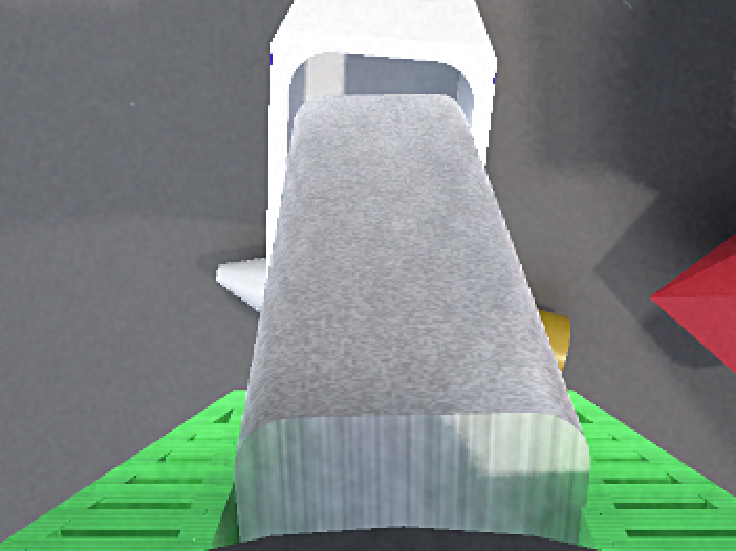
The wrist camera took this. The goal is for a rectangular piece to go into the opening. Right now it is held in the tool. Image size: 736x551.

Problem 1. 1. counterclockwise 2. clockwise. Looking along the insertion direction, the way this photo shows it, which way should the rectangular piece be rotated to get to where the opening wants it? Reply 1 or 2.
2
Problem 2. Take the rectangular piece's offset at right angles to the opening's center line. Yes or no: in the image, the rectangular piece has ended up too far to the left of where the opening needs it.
No
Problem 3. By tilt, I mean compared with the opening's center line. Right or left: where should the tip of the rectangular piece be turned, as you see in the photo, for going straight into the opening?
right
